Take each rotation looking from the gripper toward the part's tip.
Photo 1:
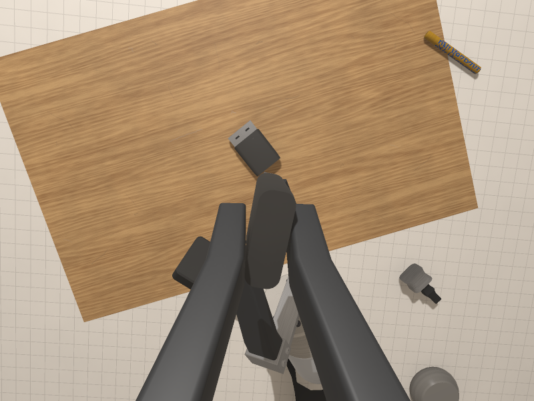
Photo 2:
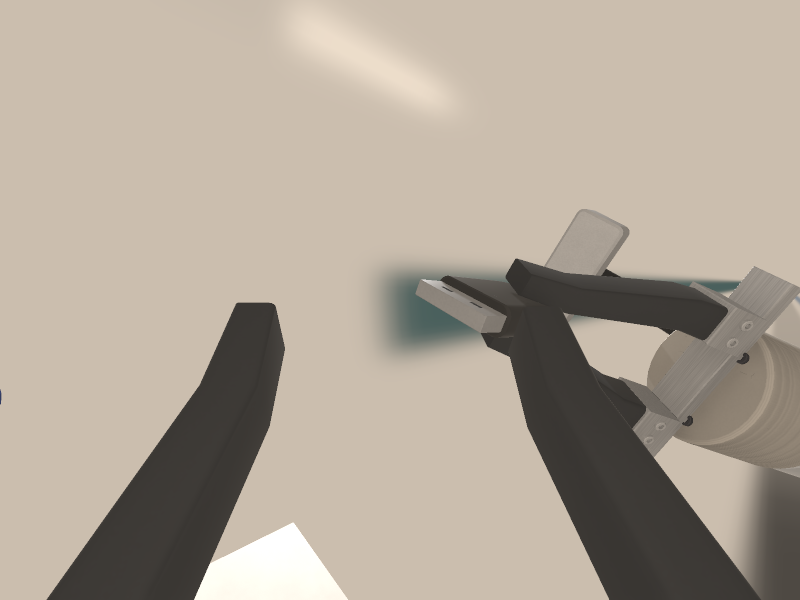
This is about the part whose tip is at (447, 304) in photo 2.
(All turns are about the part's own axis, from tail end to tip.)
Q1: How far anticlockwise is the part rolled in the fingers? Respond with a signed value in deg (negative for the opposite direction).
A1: -9.6
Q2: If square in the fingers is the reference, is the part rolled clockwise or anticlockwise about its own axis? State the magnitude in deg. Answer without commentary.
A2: Clockwise, 9.6 degrees
